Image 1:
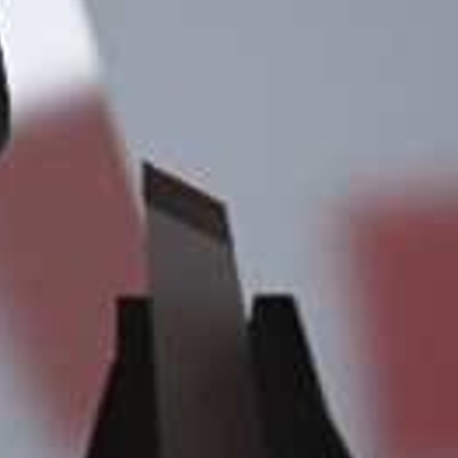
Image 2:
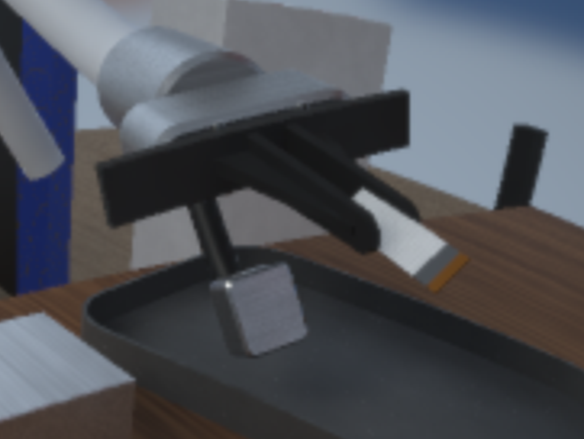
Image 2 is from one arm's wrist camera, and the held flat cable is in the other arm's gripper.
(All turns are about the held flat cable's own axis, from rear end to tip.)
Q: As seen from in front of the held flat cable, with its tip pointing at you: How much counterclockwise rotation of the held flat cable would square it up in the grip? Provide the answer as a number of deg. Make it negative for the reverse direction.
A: -32

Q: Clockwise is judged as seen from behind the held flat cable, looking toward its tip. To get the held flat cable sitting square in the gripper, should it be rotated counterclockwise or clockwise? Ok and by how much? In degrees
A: counterclockwise, 32°
